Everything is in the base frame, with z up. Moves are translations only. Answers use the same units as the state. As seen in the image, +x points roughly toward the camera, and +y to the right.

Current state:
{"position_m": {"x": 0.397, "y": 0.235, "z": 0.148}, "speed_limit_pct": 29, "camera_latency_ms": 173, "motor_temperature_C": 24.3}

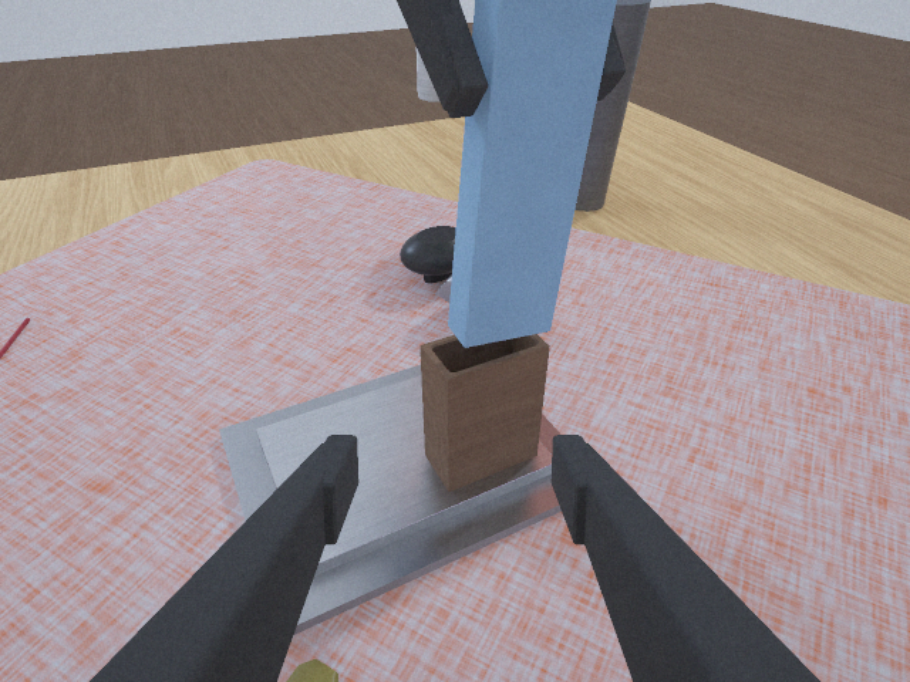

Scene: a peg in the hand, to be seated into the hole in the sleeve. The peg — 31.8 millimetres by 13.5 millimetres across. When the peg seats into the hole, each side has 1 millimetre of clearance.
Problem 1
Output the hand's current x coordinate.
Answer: 0.397 m
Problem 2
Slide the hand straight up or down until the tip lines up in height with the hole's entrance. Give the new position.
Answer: {"x": 0.397, "y": 0.235, "z": 0.140}
